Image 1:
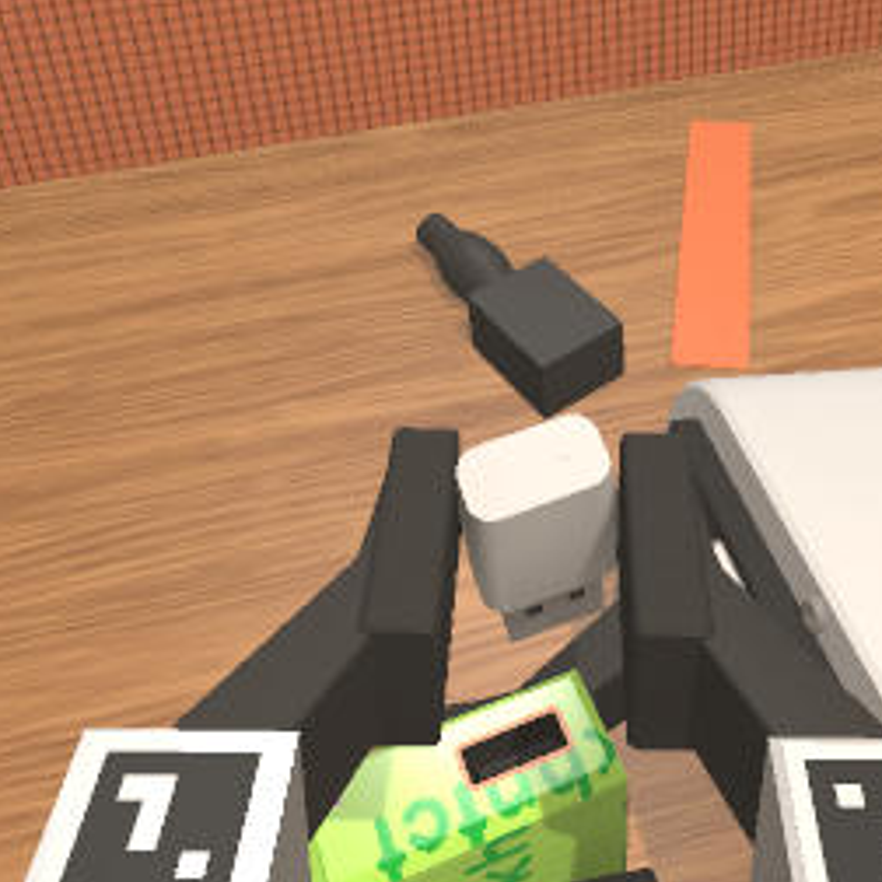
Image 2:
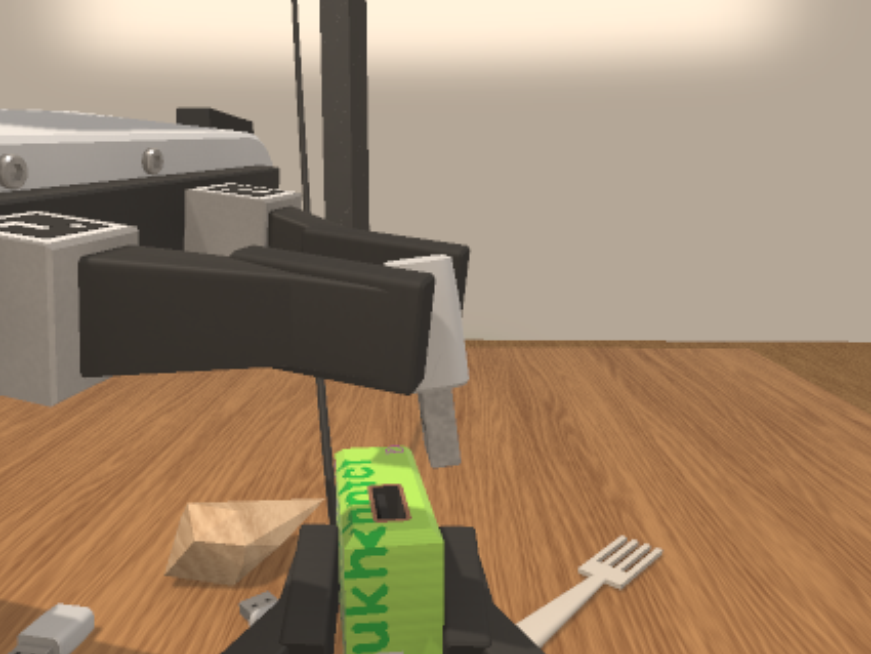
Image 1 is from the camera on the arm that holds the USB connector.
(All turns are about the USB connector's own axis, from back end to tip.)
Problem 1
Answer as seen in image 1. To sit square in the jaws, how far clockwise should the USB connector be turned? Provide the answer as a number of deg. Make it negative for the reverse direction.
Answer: 20
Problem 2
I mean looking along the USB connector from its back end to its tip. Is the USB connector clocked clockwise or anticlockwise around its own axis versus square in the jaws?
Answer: anticlockwise
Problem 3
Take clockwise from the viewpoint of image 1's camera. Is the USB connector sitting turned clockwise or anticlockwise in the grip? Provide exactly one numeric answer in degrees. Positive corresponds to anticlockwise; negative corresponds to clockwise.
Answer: 20
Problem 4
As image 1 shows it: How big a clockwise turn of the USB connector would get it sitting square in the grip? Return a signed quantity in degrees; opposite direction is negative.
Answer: 20
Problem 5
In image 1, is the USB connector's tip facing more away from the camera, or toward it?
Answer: away
